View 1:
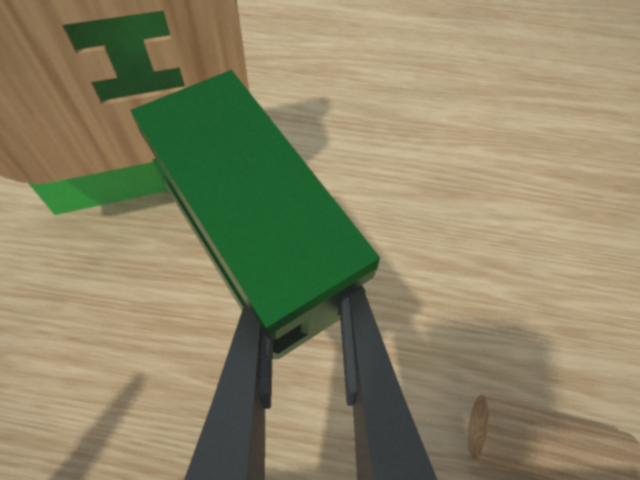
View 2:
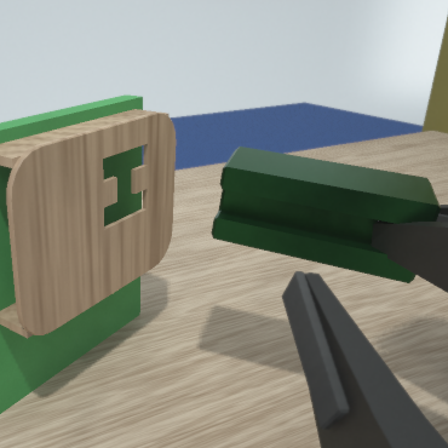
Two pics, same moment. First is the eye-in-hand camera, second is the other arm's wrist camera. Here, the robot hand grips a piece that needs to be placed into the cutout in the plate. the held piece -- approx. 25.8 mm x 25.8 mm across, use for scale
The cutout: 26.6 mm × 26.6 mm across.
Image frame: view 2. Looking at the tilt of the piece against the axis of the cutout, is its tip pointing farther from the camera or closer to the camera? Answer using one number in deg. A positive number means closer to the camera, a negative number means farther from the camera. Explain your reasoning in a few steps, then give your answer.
If it were straight, the piece would be seen about 65° from end-on
It's seen about 83° from end-on
Its back end leans 83 - 65 = 18° farther from the camera, so its tip points closer to the camera
Final answer: 18

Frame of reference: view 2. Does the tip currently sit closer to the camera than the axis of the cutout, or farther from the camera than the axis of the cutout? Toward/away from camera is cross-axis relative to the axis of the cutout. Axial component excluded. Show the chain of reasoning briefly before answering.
View 2: tip at (223, 190), cutout at (126, 185)
View 1: tip at (191, 123), cutout at (130, 60)
Let g be the gap along the axis, d the offset away from view 2's camera, and s the offset downward in view 2
s ≈ -5.9 mm
In view 2 it looks 33.5 mm out along the axis: 0.82 g + 0.57 d + 0.01 s = 33.5
In view 1 it looks 12.8 mm across the axis (right is positive): 0.99 d - 0.16 s = 12.8
Solving: g = 32.6 mm, d = 12.0 mm
Final answer: farther
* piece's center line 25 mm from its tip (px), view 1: (238, 192)
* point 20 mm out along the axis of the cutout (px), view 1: (136, 105)
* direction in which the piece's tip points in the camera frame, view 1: [-0.56, -0.75, 0.35]
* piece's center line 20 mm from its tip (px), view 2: (282, 202)
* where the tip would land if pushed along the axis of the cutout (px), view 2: (147, 174)
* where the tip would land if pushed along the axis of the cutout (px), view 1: (175, 50)
